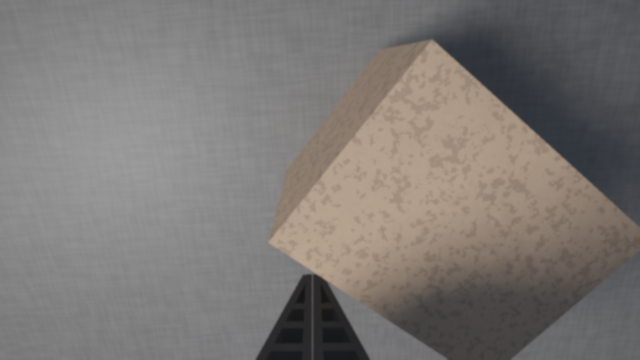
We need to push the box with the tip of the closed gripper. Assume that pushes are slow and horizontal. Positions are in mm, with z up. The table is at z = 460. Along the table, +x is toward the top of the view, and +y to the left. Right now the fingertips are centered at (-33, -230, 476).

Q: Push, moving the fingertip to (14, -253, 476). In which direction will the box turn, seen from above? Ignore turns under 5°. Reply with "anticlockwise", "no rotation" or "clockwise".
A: clockwise
